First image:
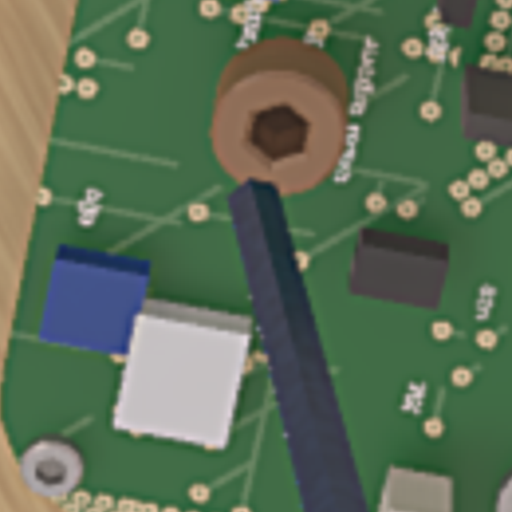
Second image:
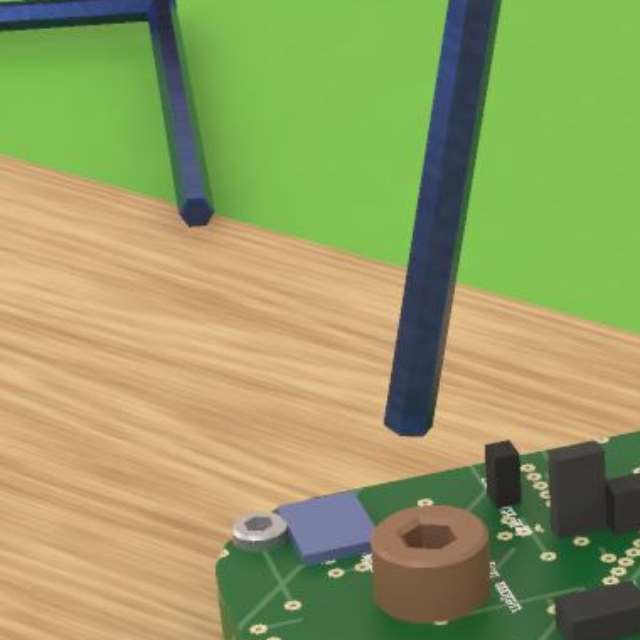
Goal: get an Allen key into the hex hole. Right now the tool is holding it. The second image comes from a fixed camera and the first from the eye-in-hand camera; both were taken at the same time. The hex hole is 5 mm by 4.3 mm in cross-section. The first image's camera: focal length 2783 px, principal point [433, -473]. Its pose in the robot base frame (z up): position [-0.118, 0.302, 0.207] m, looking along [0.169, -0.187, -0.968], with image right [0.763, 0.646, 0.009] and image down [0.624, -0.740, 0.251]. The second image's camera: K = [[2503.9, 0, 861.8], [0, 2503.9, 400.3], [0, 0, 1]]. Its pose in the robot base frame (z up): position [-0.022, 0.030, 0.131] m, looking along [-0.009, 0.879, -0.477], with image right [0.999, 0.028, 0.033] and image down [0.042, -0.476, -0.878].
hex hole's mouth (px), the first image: [279, 135]
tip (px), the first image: [254, 200]
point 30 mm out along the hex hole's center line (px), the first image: [258, 345]
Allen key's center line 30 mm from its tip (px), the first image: [320, 451]
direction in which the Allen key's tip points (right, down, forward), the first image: [-0.20, -0.30, 0.93]
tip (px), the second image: [407, 428]
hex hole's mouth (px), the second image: [429, 532]
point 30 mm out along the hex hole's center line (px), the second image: [411, 226]
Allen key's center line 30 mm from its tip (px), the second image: [458, 104]
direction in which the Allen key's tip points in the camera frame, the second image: [-0.21, 0.89, 0.40]
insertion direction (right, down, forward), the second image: [-0.03, 0.88, 0.48]
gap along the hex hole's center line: 11.0 mm
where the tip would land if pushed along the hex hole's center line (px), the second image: [414, 535]
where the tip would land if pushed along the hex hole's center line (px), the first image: [261, 131]

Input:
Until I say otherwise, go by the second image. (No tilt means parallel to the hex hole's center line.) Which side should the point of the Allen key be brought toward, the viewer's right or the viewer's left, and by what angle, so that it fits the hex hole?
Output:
The viewer's right, 11°

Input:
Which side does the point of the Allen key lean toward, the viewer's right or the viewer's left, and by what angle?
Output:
The viewer's left, 11°

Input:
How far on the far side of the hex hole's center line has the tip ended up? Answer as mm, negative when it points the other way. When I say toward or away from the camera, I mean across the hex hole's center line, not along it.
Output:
-0.3

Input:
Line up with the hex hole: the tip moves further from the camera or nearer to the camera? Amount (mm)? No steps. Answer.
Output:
further, 0.3 mm

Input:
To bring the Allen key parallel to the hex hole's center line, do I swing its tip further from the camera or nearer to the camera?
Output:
further

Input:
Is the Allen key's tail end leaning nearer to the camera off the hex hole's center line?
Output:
no

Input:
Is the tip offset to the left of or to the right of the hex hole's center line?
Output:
left

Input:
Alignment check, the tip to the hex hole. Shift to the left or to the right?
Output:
right

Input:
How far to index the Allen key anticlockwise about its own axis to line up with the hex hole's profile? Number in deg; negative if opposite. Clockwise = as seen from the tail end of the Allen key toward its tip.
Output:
-23

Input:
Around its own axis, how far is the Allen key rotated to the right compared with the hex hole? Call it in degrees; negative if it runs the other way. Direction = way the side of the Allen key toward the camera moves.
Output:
23
